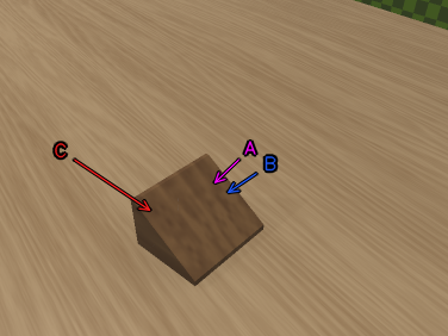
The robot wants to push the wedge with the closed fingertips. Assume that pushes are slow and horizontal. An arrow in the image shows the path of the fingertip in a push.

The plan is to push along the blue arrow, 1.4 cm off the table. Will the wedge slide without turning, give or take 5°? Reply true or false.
true
